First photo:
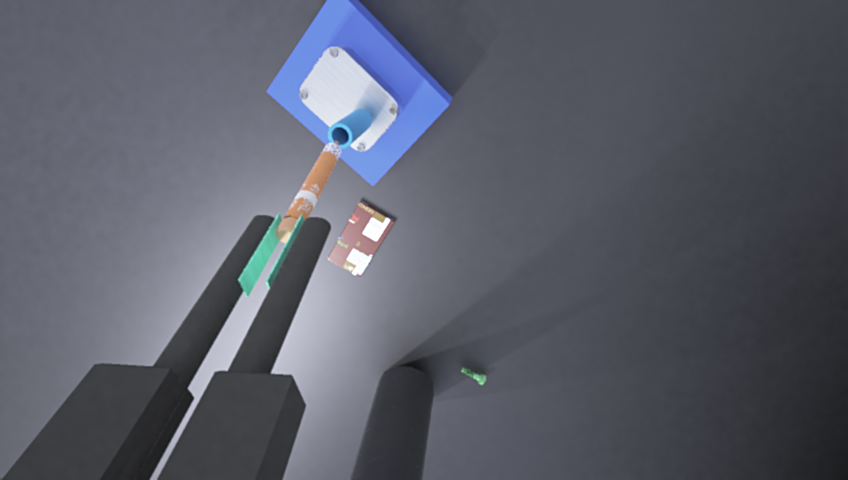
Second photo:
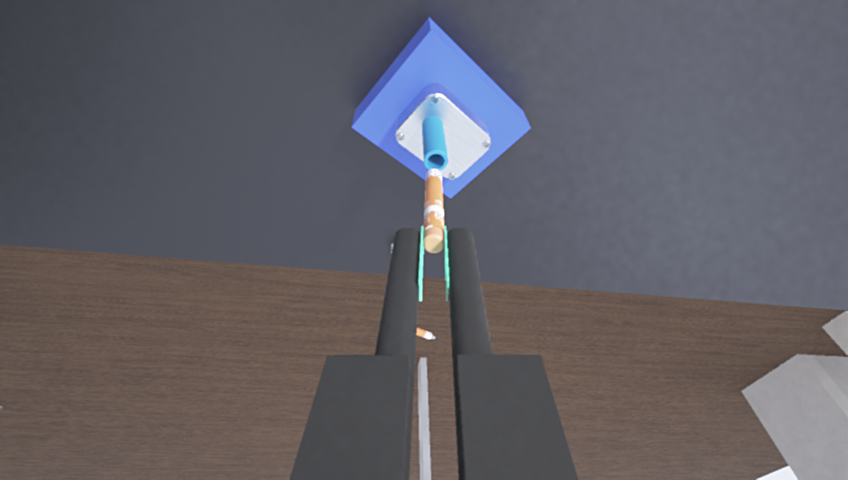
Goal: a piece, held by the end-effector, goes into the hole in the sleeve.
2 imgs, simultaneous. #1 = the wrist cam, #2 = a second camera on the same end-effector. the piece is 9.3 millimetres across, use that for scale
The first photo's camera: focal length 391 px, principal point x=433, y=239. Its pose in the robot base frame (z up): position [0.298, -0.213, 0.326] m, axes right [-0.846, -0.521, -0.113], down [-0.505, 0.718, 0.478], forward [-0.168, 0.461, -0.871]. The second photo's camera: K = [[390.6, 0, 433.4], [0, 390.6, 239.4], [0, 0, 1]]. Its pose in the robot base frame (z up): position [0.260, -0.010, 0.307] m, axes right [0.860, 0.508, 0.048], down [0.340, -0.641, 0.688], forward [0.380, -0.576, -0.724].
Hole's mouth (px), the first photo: x=340, y=136
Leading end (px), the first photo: x=338, y=140
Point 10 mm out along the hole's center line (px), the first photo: x=334, y=140
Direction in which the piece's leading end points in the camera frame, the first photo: [0.07, -0.65, 0.75]
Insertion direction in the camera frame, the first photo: [0.11, -0.48, 0.87]
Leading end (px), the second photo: x=433, y=168
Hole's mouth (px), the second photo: x=436, y=161
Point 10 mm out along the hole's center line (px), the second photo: x=436, y=170
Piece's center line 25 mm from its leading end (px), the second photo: x=433, y=185
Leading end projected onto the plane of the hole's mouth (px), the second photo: x=433, y=161
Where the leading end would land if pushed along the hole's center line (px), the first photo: x=343, y=136
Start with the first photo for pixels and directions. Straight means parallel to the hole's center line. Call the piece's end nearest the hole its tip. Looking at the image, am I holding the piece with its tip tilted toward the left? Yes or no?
Yes
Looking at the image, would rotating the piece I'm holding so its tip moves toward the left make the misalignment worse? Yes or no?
Yes
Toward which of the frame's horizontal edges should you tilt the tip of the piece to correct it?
Toward the bottom edge
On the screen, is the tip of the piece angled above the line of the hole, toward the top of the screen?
Yes
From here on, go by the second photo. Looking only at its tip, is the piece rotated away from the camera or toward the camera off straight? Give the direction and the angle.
Away from the camera, 12°
